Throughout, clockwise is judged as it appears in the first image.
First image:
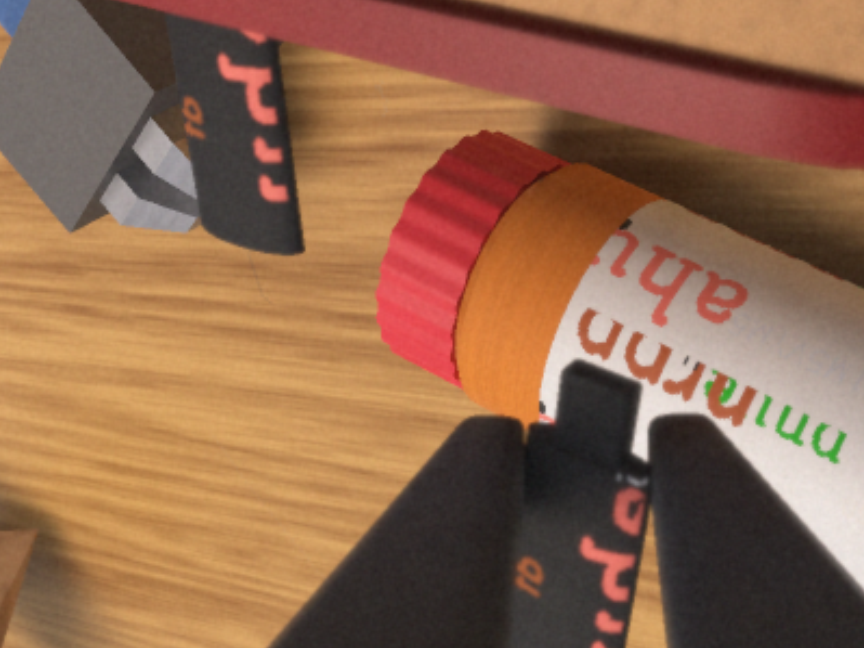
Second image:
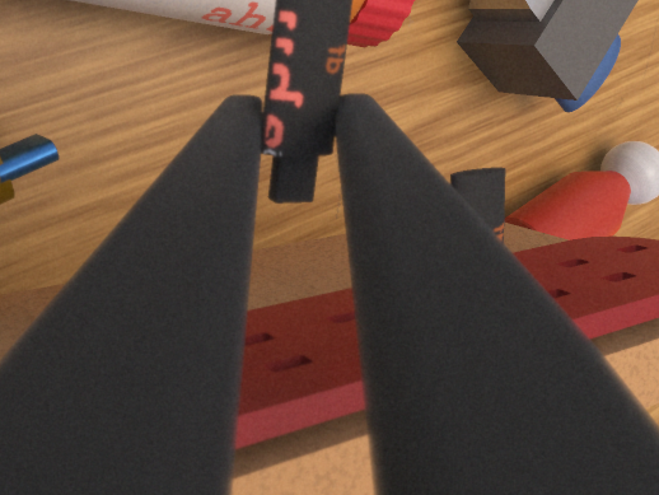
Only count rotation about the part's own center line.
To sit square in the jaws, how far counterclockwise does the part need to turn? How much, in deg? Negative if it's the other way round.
29.8

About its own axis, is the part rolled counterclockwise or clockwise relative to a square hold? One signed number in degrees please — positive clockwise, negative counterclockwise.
29.8
